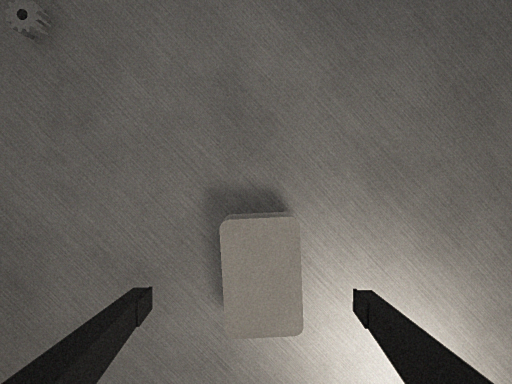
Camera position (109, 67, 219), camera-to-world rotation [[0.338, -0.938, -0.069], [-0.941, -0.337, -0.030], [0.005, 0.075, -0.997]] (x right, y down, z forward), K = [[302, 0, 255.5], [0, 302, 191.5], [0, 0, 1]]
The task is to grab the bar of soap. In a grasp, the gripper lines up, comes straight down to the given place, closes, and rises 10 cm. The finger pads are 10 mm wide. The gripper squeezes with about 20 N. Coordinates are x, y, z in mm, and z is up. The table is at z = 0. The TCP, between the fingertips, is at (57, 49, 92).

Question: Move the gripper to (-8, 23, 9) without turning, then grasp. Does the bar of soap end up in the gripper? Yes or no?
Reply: No
